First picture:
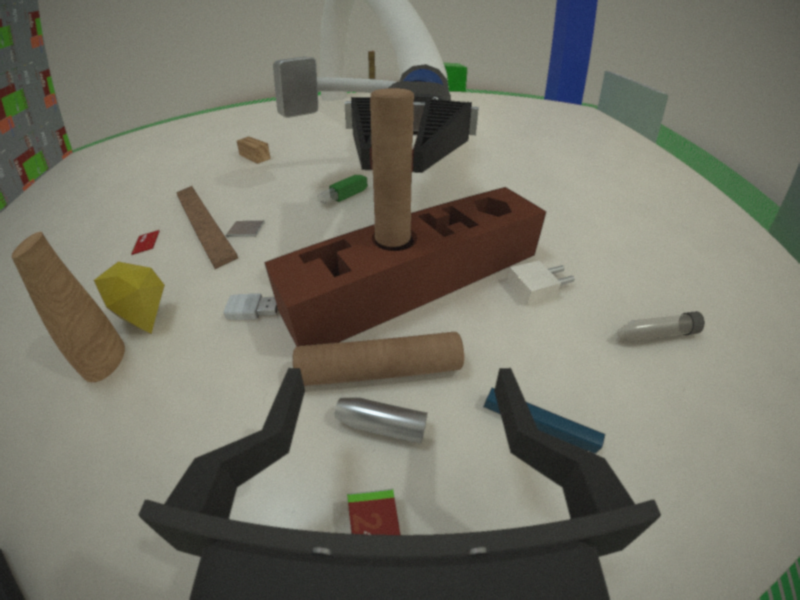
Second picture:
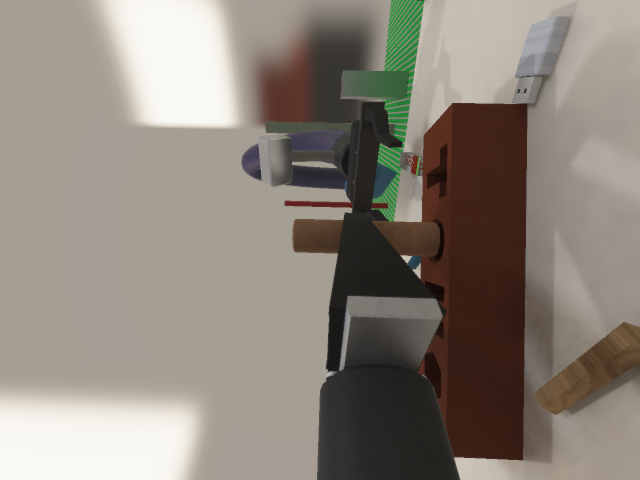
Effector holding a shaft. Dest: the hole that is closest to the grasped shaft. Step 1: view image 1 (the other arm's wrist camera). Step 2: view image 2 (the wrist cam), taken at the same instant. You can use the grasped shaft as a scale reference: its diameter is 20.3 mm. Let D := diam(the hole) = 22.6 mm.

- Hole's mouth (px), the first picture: (394, 237)
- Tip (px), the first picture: (392, 237)
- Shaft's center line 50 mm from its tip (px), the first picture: (392, 156)
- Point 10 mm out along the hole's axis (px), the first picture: (394, 223)
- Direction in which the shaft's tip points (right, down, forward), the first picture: [-0.01, 0.72, 0.70]
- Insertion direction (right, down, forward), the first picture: [-0.01, 0.72, 0.70]
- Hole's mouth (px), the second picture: (434, 241)
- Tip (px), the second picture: (434, 239)
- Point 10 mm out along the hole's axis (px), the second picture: (417, 240)
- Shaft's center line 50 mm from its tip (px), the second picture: (350, 237)
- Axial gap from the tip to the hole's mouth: 0.2 mm
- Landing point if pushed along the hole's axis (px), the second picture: (434, 239)
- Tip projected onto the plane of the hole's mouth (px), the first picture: (392, 238)
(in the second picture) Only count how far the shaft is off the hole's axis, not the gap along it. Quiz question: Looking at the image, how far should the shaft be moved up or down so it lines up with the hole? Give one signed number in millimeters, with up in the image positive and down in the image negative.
-1.0 mm
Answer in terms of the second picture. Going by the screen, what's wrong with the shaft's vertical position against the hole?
It's high
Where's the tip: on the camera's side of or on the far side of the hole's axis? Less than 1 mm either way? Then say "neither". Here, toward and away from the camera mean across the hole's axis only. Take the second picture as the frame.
neither
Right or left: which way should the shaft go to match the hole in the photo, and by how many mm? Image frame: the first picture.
Right, 1.0 mm
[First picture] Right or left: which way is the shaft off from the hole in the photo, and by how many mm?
Left, 1.0 mm
